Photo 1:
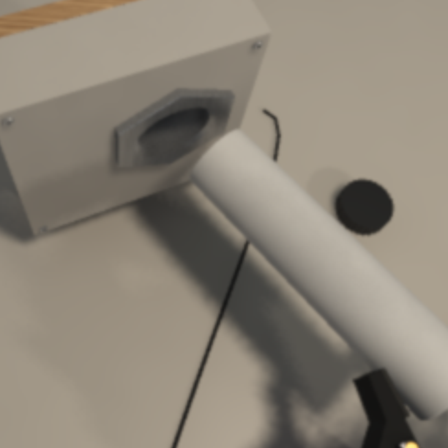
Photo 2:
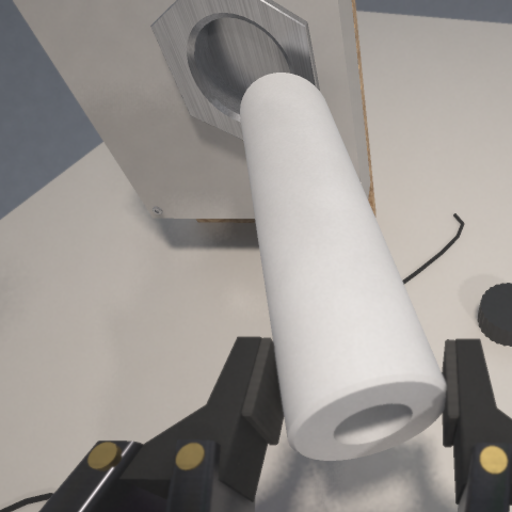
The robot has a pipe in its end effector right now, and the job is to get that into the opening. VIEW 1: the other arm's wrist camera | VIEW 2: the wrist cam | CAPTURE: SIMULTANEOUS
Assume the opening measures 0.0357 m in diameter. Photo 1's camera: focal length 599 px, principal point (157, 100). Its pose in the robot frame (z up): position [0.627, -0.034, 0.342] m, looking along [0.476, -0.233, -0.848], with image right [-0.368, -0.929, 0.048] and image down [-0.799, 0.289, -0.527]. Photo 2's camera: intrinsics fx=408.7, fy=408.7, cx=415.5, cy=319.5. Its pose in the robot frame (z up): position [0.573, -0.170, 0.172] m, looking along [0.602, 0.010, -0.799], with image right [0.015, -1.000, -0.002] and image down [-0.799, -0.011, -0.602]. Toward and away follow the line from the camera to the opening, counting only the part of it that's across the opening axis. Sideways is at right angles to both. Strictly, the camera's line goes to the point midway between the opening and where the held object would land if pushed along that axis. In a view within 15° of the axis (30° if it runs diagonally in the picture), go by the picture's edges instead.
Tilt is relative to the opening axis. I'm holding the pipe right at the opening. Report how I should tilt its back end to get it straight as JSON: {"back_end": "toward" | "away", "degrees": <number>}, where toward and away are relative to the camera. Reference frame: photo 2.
{"back_end": "away", "degrees": 13}
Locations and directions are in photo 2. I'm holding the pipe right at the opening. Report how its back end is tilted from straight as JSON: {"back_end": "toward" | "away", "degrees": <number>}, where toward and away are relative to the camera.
{"back_end": "toward", "degrees": 13}
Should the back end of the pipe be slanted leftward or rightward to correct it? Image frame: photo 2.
It should be slanted leftward.
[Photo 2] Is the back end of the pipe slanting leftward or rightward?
It slants rightward.
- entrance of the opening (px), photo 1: (175, 133)
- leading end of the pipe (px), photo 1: (216, 155)
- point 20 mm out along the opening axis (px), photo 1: (193, 171)
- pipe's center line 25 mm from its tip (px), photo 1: (254, 193)
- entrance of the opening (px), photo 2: (242, 74)
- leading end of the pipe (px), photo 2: (286, 119)
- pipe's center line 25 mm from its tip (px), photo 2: (296, 153)
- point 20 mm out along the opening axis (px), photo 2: (227, 99)
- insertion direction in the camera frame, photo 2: [0.01, -0.80, 0.60]
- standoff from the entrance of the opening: 12.0 mm
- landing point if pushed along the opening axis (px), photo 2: (292, 105)
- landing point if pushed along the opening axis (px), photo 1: (205, 134)
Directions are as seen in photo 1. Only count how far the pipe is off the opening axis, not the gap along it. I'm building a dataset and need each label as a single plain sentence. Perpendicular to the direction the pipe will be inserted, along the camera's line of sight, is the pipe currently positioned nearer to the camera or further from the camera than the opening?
It is positioned further from the camera.
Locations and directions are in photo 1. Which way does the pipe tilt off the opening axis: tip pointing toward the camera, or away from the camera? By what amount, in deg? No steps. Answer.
toward, 6°
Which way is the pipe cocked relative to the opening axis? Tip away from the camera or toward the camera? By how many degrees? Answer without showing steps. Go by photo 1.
toward, 6°
